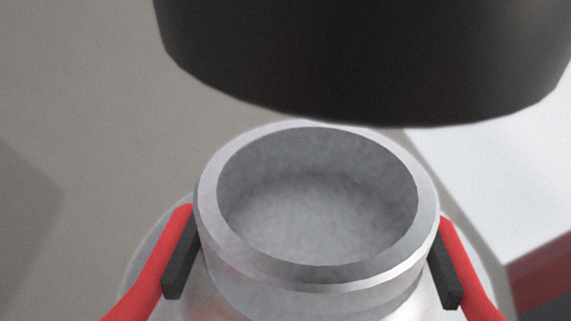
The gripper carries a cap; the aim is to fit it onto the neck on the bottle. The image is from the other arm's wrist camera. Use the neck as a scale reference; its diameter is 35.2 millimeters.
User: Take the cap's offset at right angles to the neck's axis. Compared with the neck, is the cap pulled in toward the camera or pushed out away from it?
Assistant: Pushed out
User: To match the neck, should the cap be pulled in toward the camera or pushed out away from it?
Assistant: Pulled in
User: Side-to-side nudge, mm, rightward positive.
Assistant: -3.0 mm
